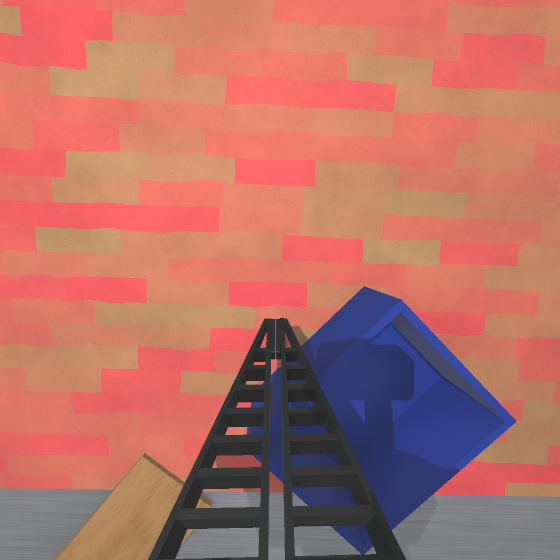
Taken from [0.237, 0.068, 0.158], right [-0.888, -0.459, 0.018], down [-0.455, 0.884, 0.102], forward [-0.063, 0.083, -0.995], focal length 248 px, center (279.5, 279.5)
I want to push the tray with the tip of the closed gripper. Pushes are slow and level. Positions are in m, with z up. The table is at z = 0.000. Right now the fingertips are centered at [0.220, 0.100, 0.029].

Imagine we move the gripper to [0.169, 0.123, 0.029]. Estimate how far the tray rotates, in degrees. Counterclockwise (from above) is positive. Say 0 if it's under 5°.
15

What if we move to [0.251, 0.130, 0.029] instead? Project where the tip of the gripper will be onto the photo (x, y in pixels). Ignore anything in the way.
[198, 346]
